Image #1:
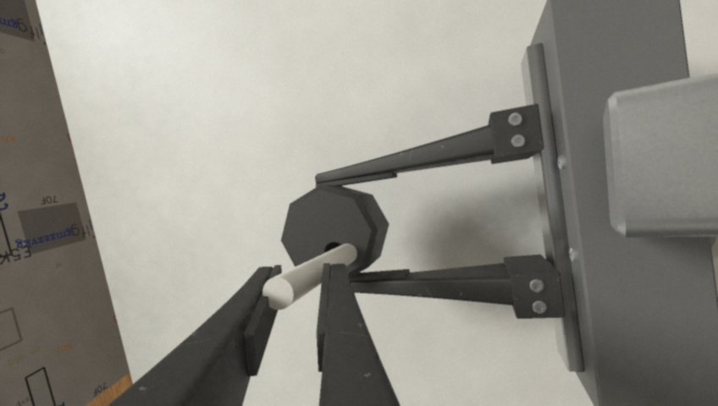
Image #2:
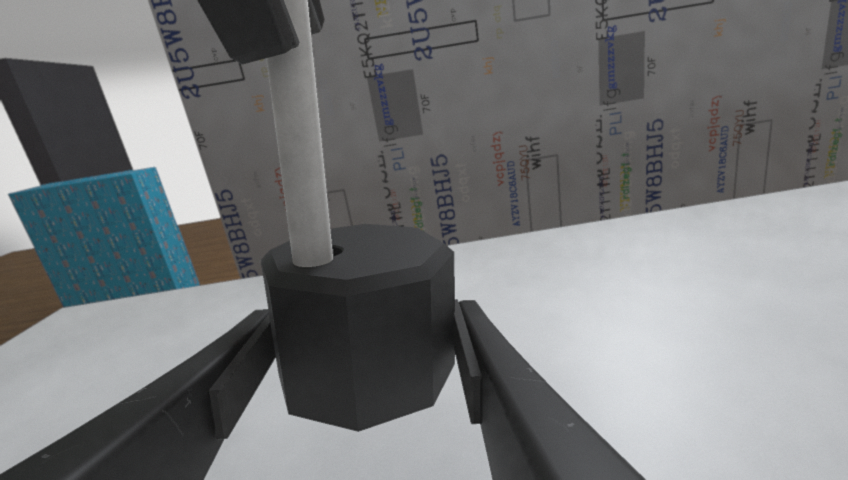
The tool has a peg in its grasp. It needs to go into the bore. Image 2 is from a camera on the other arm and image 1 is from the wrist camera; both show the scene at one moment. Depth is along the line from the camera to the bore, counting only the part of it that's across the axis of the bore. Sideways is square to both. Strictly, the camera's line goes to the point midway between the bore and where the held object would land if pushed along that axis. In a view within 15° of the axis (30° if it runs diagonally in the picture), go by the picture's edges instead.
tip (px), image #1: (347, 253)
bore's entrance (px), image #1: (334, 252)
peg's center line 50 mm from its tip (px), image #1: (300, 280)
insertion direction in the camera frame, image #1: [0.22, -0.03, 0.97]
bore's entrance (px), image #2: (322, 251)
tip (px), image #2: (313, 259)
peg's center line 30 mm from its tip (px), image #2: (295, 110)
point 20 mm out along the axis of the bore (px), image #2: (312, 160)
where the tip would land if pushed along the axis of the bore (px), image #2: (313, 260)
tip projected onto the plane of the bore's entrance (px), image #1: (347, 253)
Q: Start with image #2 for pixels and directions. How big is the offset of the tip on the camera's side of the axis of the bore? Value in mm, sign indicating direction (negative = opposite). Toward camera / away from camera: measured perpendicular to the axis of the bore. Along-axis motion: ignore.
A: 5
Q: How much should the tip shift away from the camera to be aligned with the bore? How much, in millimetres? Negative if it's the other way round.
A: 5
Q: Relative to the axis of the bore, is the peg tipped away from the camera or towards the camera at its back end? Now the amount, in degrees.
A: 0 deg
